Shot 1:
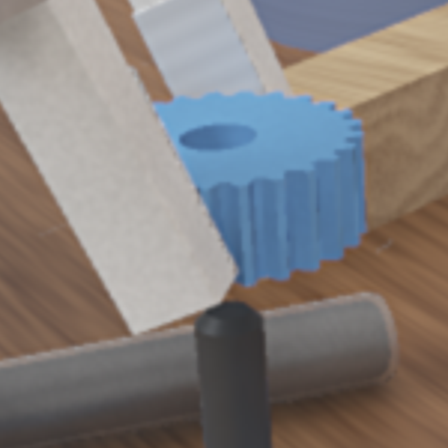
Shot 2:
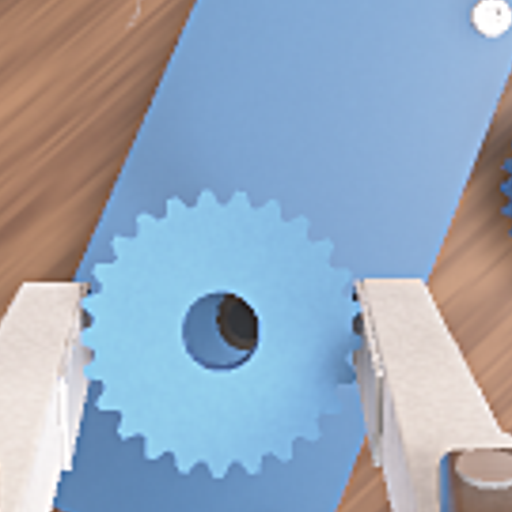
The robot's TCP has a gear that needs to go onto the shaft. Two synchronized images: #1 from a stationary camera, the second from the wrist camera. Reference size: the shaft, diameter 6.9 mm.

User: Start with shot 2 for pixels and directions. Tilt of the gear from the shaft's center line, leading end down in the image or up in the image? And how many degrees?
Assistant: 0°

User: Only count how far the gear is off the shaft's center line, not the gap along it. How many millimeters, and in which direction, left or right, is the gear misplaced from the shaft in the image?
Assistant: 3 mm, left

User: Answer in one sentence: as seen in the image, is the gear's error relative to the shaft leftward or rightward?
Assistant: Its error is leftward.

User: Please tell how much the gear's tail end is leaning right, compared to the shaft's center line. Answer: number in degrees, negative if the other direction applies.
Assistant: -1
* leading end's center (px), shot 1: (224,232)
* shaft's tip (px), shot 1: (228,309)
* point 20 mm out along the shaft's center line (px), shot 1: (213,114)
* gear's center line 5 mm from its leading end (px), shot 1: (221,184)
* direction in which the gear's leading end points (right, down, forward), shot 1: [0.10, 0.89, 0.45]
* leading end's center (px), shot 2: (222,327)
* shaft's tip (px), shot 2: (248,319)
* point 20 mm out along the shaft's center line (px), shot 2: (252,326)
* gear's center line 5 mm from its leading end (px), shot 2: (221,329)
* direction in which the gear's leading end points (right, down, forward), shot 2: [0.00, 0.15, 0.99]
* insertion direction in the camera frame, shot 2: [-0.01, 0.14, 0.99]
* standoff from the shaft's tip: 7 mm
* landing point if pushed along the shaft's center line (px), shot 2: (222,325)
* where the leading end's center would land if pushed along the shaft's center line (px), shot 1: (229,297)

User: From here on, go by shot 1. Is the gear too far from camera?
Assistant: Yes

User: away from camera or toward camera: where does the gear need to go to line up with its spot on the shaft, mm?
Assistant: toward camera, 3 mm
